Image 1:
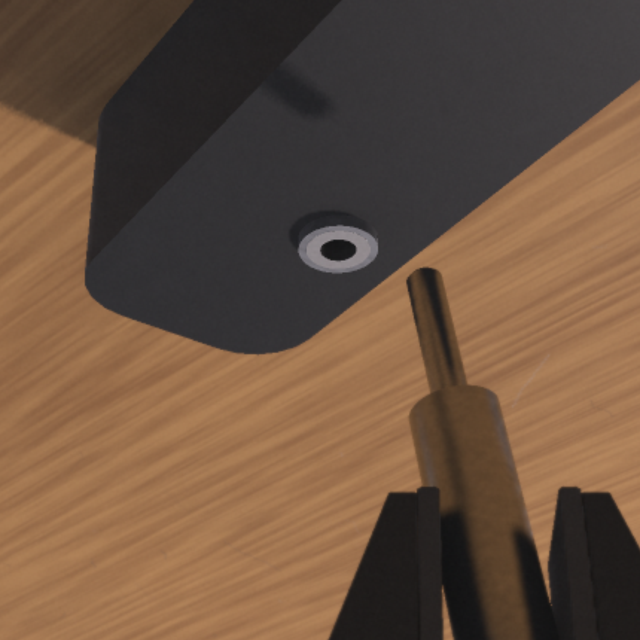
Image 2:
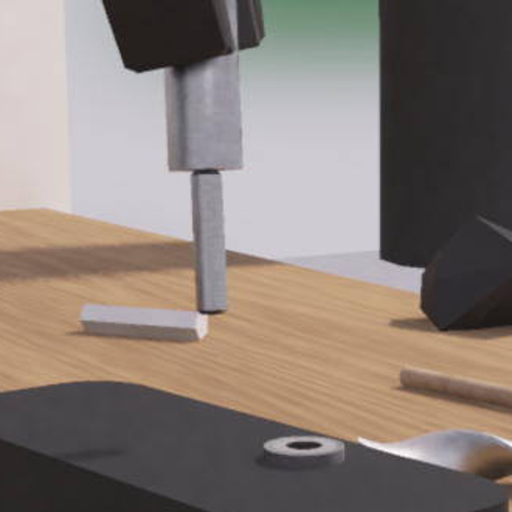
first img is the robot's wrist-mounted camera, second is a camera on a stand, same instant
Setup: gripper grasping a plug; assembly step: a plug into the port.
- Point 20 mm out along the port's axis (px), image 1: (342, 389)
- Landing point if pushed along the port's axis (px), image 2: (214, 423)
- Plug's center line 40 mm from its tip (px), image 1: (499, 609)
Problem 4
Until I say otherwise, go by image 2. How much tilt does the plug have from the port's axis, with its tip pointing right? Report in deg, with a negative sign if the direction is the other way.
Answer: 1.9
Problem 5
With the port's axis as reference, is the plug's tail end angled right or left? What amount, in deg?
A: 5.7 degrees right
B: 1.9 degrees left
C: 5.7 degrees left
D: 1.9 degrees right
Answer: B
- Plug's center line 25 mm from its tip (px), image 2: (203, 113)
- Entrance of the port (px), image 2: (304, 445)
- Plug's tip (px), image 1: (423, 275)
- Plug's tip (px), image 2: (212, 314)
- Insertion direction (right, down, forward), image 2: [0.00, 0.97, 0.25]
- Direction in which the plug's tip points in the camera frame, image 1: [-0.16, -0.80, 0.58]
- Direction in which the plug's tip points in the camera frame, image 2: [0.04, 0.99, 0.12]
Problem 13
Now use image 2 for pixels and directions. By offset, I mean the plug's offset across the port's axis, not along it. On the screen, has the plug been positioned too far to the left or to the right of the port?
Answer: It has been positioned too far to the left.
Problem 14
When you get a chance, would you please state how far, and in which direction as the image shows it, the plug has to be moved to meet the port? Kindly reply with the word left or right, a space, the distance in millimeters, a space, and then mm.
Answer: right 11.2 mm
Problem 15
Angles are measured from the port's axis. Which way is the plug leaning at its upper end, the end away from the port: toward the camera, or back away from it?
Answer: Back away from it
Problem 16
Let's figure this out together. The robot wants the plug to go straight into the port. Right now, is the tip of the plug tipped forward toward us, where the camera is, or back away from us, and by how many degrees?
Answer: Forward toward us, 7.3 degrees.
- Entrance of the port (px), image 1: (338, 249)
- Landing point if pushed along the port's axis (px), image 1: (416, 175)
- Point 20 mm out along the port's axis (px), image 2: (303, 281)
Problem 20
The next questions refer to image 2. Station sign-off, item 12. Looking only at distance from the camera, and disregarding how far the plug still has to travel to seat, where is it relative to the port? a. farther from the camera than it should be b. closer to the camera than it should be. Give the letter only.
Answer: a
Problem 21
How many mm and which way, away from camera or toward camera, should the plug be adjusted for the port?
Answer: 12.5 mm toward the camera.
